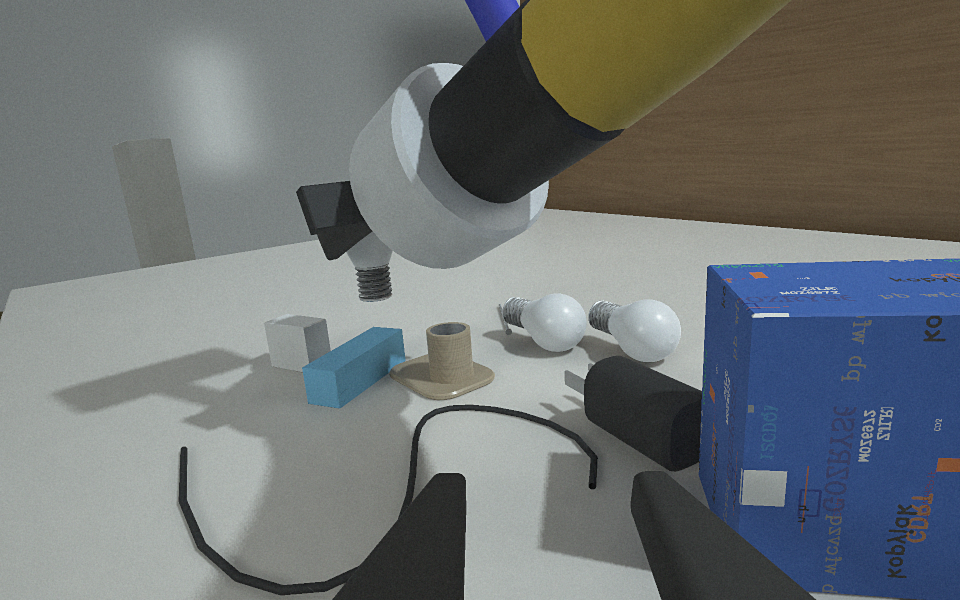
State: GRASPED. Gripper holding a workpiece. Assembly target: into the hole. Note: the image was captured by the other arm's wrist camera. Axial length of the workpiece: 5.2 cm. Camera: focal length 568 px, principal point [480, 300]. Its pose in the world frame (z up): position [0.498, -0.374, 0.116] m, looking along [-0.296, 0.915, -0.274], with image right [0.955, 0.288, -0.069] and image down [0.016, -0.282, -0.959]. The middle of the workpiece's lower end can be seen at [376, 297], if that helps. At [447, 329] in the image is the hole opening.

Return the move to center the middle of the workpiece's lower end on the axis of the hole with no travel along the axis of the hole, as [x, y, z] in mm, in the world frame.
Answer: [35.7, 2.1, 0.0]
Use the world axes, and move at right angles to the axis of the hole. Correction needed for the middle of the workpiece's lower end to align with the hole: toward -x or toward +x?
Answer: +x
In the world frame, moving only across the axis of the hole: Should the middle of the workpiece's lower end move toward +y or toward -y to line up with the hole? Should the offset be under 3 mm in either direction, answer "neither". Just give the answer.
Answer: neither
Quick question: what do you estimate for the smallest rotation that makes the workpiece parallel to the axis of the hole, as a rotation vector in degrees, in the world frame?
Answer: [0, 0, 0]
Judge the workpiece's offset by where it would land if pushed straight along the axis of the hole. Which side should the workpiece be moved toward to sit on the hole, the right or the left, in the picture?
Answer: right
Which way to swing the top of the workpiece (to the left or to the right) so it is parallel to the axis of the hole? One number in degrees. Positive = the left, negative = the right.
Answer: 0.0
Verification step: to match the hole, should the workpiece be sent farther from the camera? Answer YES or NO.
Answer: NO
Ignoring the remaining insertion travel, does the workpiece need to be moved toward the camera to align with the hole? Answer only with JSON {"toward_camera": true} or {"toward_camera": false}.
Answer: {"toward_camera": true}
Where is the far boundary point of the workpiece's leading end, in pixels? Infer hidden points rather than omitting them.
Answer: [376, 293]
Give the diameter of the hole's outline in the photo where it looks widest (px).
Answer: 36
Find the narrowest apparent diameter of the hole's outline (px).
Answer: 11
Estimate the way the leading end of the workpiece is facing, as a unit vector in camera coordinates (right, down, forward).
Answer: [0.07, 0.96, 0.27]
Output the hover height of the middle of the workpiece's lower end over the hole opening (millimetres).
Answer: 16.1
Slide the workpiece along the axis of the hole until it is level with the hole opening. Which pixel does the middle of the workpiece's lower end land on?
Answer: [379, 328]
